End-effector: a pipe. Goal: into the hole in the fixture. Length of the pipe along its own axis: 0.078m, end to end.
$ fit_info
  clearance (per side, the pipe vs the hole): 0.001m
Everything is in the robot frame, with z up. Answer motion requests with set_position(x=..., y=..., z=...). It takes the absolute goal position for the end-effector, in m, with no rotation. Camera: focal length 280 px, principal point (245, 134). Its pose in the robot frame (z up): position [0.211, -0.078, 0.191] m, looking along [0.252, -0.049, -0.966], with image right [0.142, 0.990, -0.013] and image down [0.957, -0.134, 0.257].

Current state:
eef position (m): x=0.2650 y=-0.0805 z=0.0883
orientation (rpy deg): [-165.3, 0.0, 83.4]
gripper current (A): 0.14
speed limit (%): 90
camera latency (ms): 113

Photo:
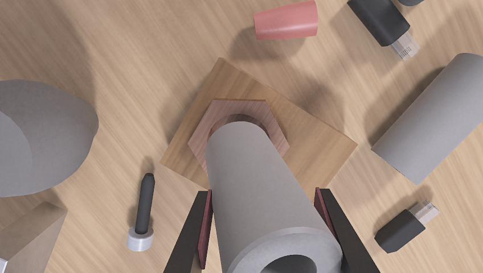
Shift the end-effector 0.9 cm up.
set_position(x=0.2650, y=-0.0805, z=0.0973)
